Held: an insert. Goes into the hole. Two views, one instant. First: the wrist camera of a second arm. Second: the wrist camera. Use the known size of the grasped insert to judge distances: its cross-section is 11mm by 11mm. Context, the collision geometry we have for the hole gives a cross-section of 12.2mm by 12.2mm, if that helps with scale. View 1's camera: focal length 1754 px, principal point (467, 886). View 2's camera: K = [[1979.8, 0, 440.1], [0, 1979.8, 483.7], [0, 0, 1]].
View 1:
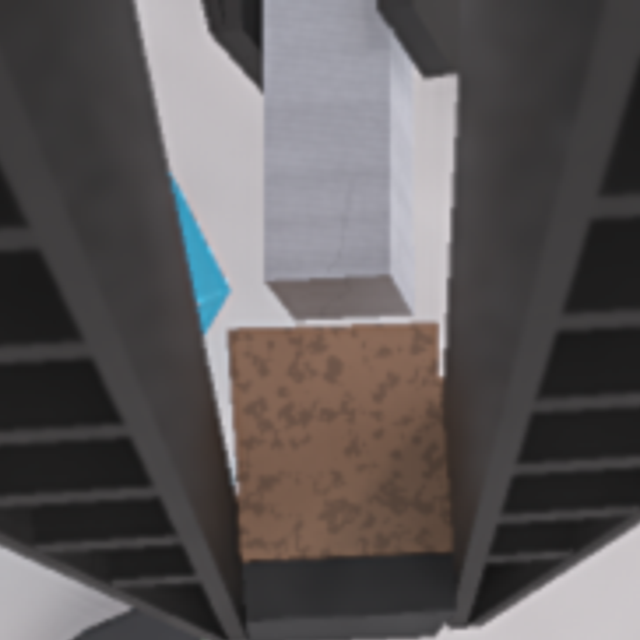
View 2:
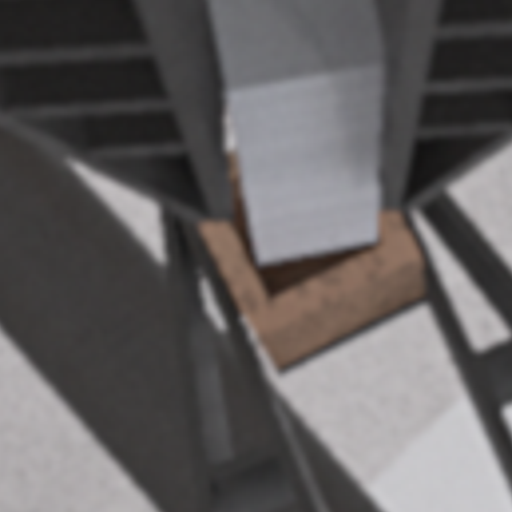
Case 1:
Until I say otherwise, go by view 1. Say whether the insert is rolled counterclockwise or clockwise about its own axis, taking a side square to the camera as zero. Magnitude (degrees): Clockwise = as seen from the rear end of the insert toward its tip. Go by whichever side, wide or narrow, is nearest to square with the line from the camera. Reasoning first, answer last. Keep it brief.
Across its tip, its midline runs from (279, 301) to (403, 295)
Square to the camera, that would run from (277, 297) to (404, 300)
So it's rolled about 12° clockwise
Answer: 12 deg clockwise
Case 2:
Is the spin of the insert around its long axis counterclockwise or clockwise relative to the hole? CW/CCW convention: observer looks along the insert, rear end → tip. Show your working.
Across its tip, its midline runs from (279, 301) to (403, 295)
Matched to the hole, that would run from (277, 296) to (403, 301)
So it's rolled about 15° clockwise
Answer: Clockwise
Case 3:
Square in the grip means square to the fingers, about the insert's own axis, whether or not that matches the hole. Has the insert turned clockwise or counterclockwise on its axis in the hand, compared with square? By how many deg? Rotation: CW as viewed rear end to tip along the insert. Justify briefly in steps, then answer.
Across its tip, its midline runs from (279, 301) to (403, 295)
Square in the fingers, that would run from (282, 304) to (401, 293)
So it's rolled about 7° counterclockwise
Answer: 7 deg counterclockwise
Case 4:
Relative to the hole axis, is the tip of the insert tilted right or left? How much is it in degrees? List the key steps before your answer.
Tip at (341, 298)
20 mm back along its center line: (340, 69)
If it were straight, that would be at (325, 68)
The difference has a component of 15.1 px right
At about 11.47 px/mm, that's 15.1 / 11.47 = 1.3 mm
Its rear end leans asin(1.3 / 20) = 4° that way, so its tip points left
Answer: 4 deg left
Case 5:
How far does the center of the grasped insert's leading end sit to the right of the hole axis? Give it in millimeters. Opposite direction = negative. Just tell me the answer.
1.4
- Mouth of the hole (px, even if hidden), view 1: (329, 355)
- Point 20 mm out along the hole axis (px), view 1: (313, 125)
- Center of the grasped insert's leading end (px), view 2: (305, 195)
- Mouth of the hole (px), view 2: (297, 216)
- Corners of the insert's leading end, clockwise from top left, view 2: (235, 149), (352, 127), (376, 240), (258, 263)
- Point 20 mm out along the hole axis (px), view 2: (278, 161)
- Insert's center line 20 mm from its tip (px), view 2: (300, 128)
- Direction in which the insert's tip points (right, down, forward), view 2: [-0.05, 0.13, 0.99]
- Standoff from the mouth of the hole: 5.0 mm
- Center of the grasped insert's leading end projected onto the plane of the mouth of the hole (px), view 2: (309, 207)
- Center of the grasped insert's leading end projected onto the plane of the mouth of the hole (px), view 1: (344, 355)
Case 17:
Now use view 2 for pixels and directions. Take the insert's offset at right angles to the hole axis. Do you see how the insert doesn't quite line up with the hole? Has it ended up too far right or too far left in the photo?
It's ended up too far right.
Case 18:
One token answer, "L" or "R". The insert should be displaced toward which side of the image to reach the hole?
L
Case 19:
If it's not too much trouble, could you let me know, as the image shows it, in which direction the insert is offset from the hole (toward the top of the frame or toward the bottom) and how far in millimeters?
Toward the top of the frame, 0.8 mm
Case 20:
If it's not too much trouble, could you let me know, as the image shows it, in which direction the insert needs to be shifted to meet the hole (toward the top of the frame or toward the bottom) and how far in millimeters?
Toward the bottom of the frame, 0.8 mm
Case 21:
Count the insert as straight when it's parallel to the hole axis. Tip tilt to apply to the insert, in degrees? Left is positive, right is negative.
-3°
